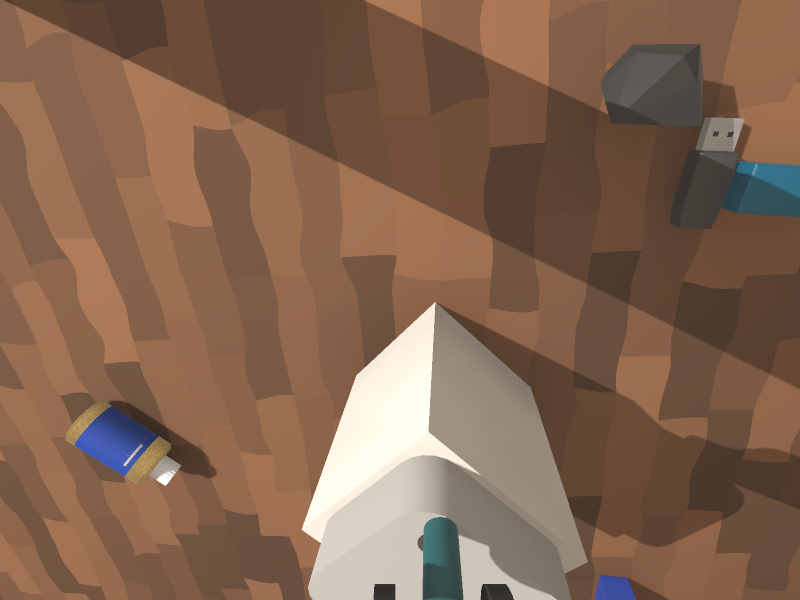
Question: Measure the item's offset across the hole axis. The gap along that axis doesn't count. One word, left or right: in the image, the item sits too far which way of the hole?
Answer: right

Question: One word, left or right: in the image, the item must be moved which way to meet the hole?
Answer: left

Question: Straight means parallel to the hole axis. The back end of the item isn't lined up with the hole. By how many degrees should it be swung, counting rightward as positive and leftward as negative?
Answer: -2°

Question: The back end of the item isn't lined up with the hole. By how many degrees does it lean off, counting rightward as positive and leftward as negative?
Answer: +2°

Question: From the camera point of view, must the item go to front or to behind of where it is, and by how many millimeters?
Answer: To behind, 11.4 mm

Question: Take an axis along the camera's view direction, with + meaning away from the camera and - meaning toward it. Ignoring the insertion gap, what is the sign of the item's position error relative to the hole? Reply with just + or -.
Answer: -

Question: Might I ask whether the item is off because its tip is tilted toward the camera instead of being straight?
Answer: No

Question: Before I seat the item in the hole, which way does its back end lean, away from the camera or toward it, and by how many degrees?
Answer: Toward the camera, by 7 degrees.
